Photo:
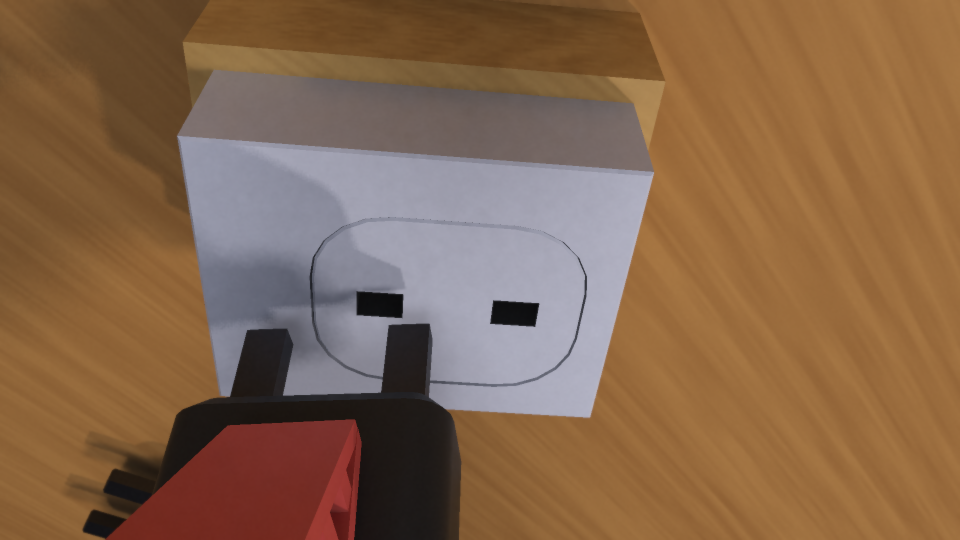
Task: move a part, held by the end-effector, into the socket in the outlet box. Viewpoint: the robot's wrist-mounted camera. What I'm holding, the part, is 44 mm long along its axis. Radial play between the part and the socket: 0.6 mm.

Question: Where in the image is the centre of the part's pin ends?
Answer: (340,332)

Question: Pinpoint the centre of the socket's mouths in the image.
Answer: (447,309)

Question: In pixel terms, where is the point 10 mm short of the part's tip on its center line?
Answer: (332,386)

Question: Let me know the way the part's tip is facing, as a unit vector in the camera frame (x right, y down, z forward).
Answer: [0.01, -0.74, 0.67]

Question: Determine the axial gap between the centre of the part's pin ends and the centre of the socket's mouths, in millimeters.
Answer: 7.1

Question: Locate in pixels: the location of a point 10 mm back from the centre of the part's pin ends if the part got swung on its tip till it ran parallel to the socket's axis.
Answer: (331,379)

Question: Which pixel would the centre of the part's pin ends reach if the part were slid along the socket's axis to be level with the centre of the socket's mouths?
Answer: (346,301)

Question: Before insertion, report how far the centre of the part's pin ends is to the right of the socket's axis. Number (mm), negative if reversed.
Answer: -16.3

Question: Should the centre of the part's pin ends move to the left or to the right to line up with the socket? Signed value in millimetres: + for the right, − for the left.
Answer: 16.3

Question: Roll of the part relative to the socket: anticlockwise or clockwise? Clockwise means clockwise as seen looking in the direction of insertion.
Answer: Anticlockwise

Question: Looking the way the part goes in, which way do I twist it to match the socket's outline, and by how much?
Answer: Clockwise, 9.1°

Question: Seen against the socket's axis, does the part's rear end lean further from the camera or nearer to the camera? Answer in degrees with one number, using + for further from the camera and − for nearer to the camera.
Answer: 8.4

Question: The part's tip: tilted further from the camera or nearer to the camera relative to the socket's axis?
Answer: Nearer

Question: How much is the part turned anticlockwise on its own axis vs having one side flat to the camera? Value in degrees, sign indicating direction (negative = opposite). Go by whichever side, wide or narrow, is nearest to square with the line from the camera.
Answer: 16.7
